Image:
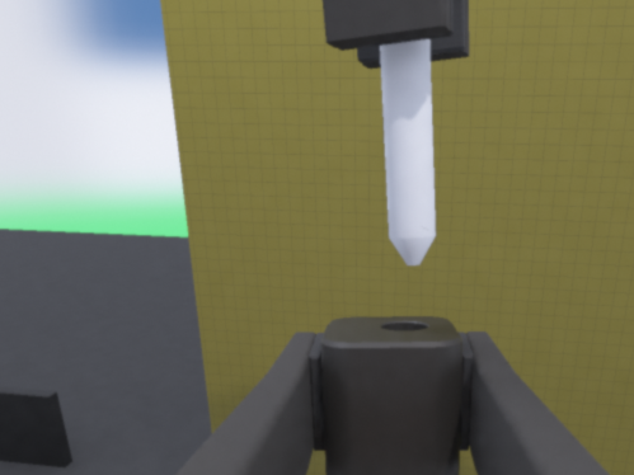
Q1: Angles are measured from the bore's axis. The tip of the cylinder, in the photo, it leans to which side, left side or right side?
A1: right

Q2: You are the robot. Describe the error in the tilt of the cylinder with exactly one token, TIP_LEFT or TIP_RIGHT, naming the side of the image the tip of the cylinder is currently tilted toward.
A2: TIP_RIGHT

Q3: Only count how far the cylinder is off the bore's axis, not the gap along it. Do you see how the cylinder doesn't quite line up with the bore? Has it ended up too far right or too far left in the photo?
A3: It's ended up too far right.
